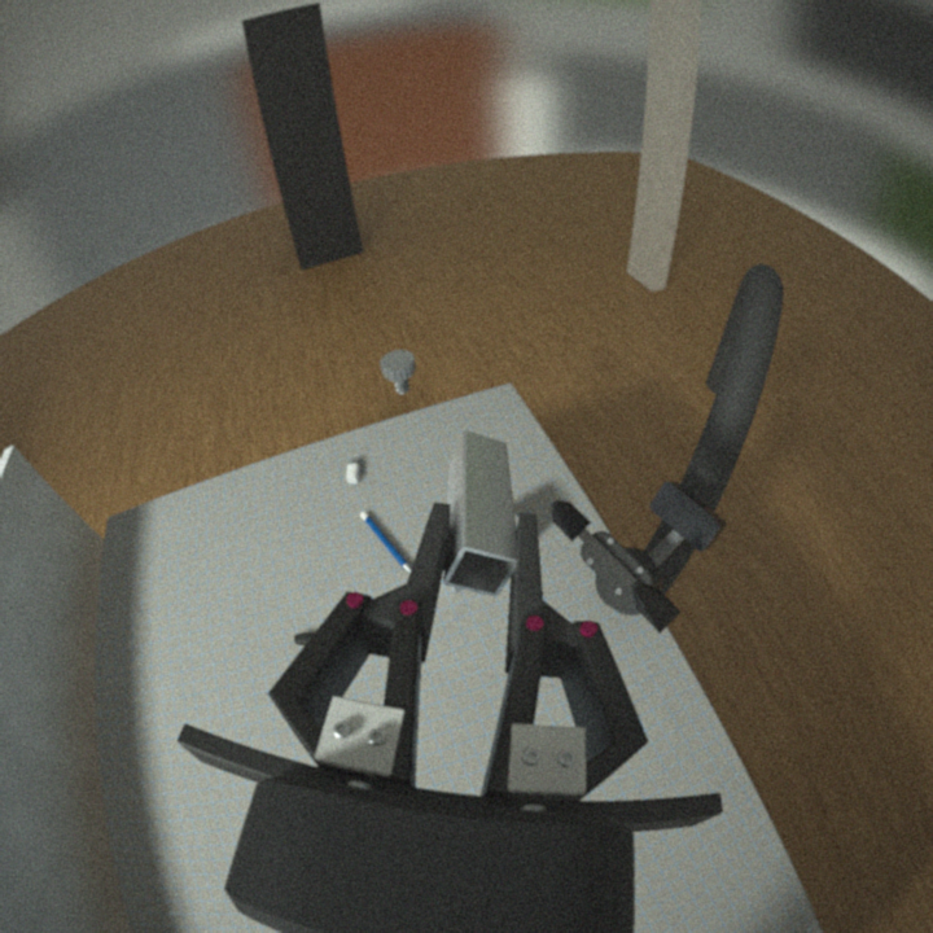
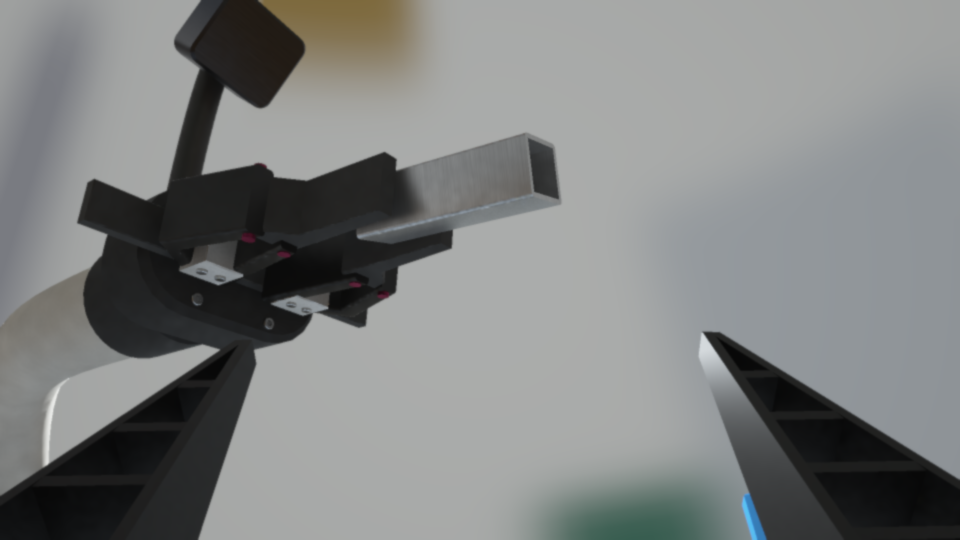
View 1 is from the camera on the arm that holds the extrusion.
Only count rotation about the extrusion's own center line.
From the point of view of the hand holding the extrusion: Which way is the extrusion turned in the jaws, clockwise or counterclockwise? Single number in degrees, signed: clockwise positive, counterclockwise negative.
16.6

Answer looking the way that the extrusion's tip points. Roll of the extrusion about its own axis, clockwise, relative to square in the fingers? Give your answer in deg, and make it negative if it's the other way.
16.6
